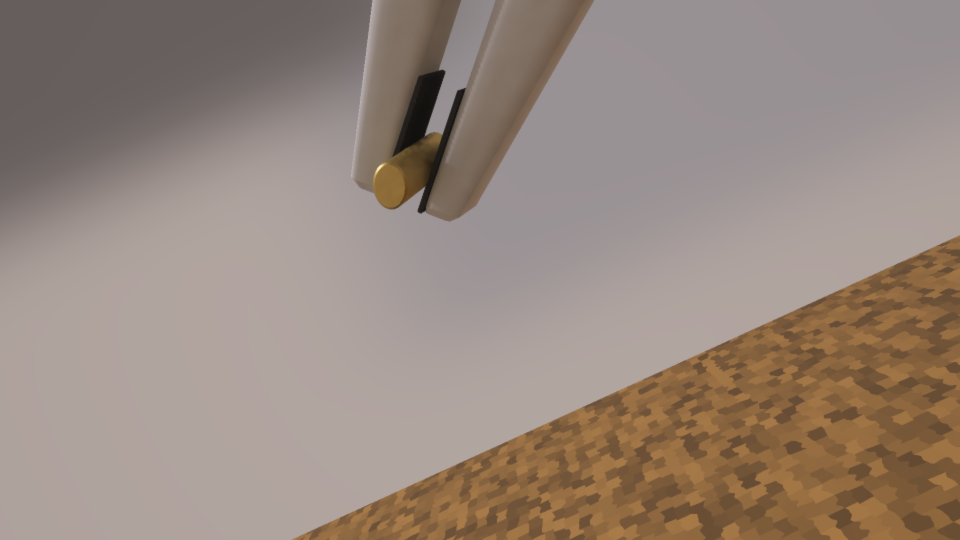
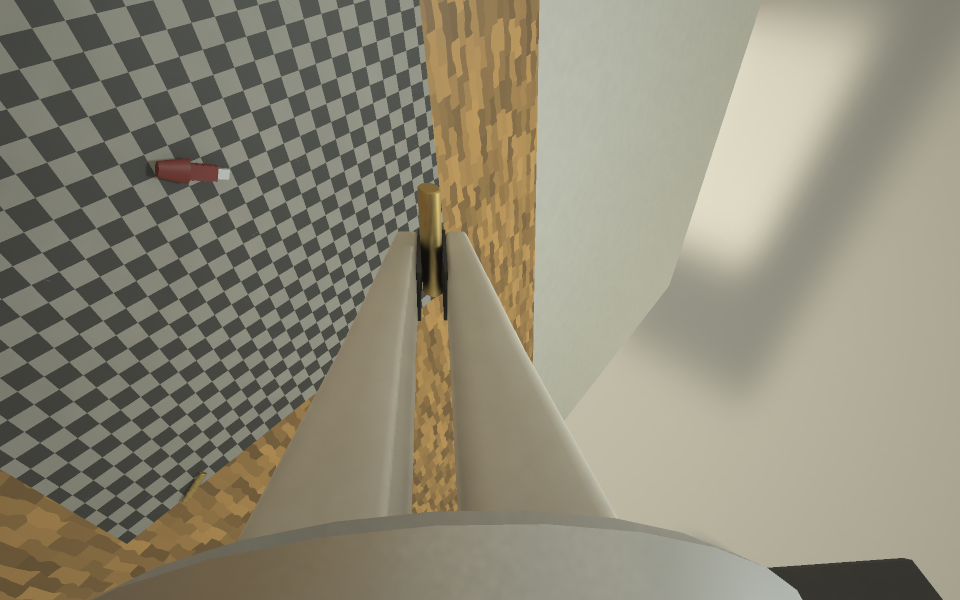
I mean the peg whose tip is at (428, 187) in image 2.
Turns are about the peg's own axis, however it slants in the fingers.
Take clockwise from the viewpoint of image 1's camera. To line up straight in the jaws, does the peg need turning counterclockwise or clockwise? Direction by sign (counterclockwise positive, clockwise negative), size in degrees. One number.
-20.7
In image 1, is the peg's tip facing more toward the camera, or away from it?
toward
